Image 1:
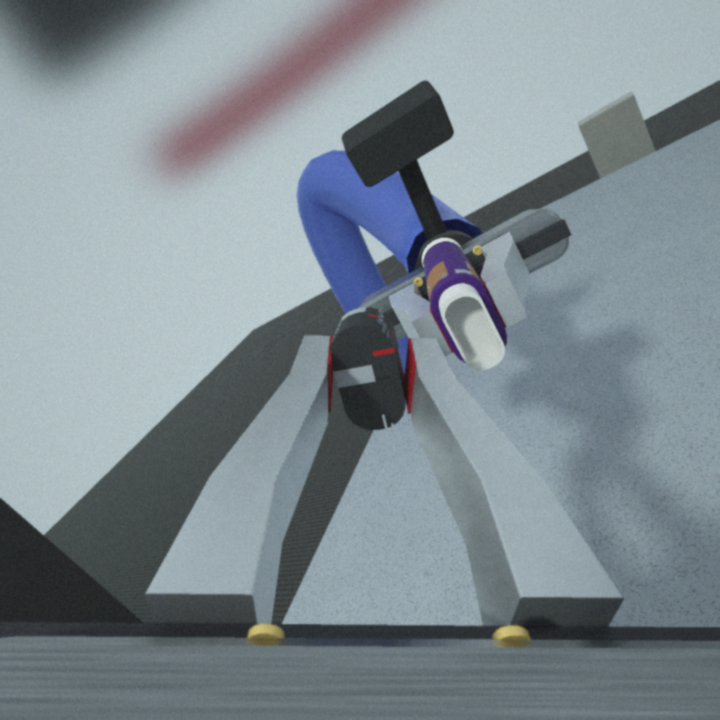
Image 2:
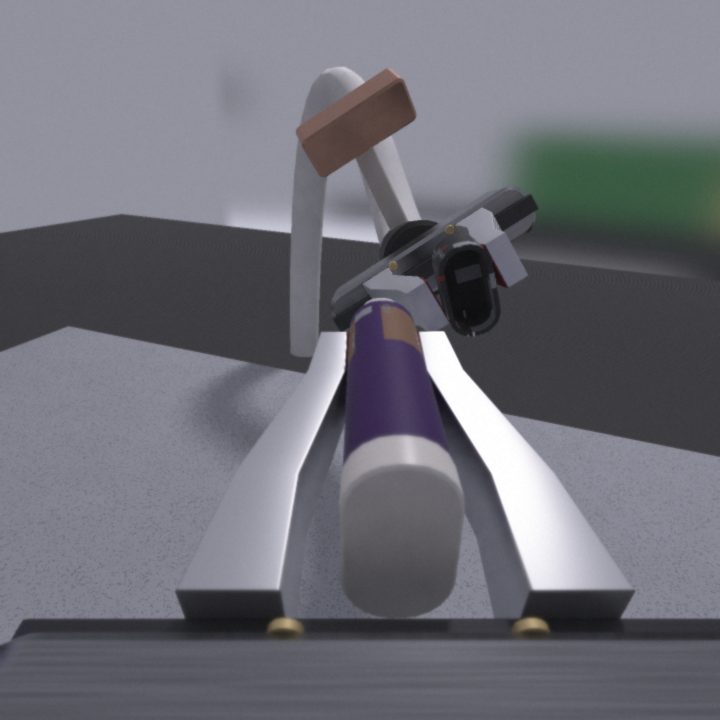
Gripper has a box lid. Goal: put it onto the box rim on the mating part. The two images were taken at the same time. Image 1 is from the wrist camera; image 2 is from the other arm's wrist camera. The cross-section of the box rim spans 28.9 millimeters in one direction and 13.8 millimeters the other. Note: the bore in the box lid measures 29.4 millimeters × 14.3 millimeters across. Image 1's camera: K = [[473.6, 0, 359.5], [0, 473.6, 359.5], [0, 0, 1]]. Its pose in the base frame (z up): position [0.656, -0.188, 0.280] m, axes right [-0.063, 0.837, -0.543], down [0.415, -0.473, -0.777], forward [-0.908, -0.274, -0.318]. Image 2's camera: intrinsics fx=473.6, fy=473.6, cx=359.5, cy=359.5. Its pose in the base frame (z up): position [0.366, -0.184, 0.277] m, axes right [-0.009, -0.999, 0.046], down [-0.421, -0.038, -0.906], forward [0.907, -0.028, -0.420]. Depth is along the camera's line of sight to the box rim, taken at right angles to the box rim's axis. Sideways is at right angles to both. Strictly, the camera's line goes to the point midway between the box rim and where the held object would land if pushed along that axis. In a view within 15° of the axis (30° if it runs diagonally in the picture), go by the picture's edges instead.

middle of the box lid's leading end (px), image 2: (470, 292)
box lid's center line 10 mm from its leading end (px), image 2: (464, 283)
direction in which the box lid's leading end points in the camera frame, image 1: [0.08, -0.40, 0.91]
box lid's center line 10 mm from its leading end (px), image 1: (369, 370)

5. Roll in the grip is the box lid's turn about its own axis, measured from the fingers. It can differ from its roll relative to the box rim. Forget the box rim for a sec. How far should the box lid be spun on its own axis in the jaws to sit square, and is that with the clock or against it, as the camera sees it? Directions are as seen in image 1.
15 degrees with the clock
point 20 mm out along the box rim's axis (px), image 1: (482, 355)
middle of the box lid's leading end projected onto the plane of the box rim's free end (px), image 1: (373, 343)

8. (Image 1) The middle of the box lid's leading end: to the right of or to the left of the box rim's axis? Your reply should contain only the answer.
left
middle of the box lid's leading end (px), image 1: (371, 357)
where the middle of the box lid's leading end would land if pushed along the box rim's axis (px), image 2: (478, 304)
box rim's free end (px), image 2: (380, 340)

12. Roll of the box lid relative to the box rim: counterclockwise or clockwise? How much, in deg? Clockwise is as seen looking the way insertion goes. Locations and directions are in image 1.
17° clockwise

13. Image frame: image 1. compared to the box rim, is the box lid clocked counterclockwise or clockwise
clockwise
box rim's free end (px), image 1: (473, 332)
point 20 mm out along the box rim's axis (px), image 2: (378, 317)
